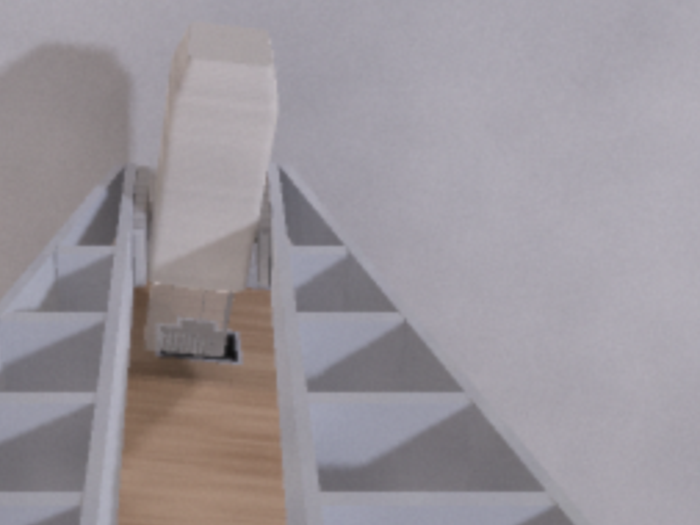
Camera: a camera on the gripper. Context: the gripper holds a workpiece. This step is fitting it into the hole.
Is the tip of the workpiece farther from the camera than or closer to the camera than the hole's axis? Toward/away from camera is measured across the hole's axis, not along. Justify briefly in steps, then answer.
Tip at [183, 338], hole at [198, 344]
Gap along the axis ≈ 3.0 mm
Pushed straight in, it lands at [180, 354]
Its miss has a component of 14.1 px closer to the camera
Scale that way ≈ 4.12 px/mm
Offset = 14.1 / 4.12 = 3.4 mm
So: closer

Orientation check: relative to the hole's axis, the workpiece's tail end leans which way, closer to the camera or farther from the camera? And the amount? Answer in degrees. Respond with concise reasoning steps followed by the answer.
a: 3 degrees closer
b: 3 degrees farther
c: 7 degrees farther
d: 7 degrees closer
Tip at [183, 338]
50 mm back along its center line: [228, 51]
If it were straight, that would be at [238, 34]
The difference has a component of 16.4 px closer to the camera
At about 2.9 px/mm, that's 16.4 / 2.9 = 5.7 mm
Its tail end leans asin(5.7 / 50) = 7° that way, so its tip points farther from the camera
So: d

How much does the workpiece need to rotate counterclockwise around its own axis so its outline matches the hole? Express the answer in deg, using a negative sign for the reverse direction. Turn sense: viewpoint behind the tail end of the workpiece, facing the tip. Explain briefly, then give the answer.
Across its tip, its midline runs from [145, 334] to [222, 342]
Matched to the hole, that would run from [145, 335] to [222, 341]
So it's rolled about 2° clockwise
So: +2
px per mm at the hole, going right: 6.5
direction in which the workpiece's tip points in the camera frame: [-0.12, 0.88, 0.47]
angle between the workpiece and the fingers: 88 degrees
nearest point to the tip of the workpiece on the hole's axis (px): [201, 328]
